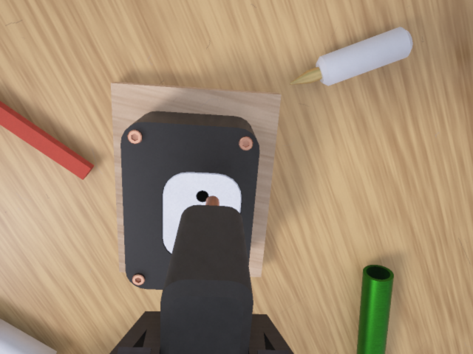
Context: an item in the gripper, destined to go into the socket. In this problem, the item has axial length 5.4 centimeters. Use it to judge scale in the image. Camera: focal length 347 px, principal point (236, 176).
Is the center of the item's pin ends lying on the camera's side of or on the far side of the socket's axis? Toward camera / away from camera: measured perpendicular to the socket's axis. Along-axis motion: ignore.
camera's side
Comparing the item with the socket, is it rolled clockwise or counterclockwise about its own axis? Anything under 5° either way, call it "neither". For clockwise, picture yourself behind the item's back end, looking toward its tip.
neither
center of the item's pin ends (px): (211, 227)
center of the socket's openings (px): (201, 218)
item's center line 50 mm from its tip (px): (205, 343)
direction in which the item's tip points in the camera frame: [-0.04, -0.33, 0.94]
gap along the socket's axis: 20.0 mm
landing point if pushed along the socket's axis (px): (212, 203)
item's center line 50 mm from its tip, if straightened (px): (205, 343)
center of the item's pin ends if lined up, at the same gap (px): (198, 244)
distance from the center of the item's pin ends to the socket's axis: 7.8 mm
